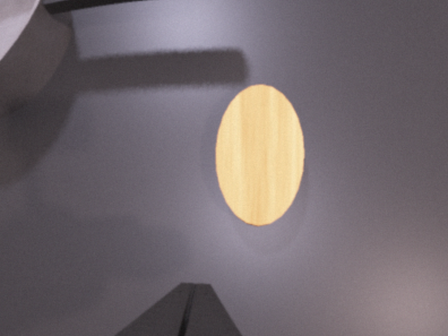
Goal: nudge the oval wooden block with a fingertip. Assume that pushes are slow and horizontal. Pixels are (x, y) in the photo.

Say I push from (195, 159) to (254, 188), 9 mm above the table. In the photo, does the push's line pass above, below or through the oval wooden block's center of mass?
Below it

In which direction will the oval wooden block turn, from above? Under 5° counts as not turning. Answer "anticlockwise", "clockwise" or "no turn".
anticlockwise
